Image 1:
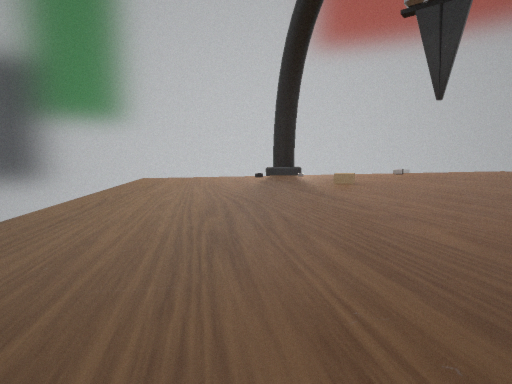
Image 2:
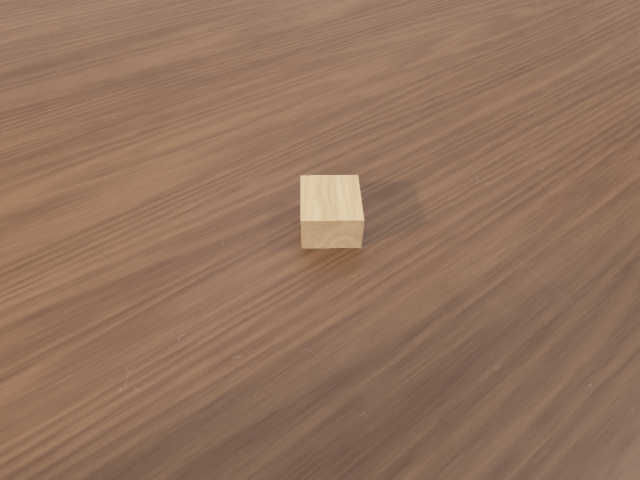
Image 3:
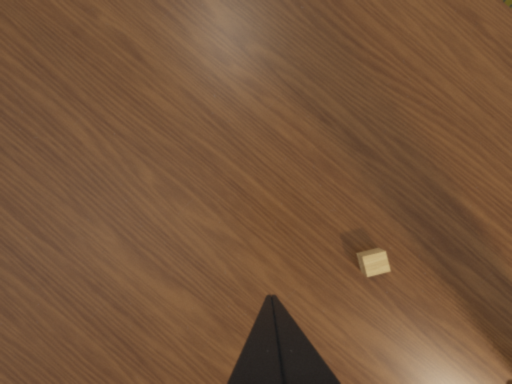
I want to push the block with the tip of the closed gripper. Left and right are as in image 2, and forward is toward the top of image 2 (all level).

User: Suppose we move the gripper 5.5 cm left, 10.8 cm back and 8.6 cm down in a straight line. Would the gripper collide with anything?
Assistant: No
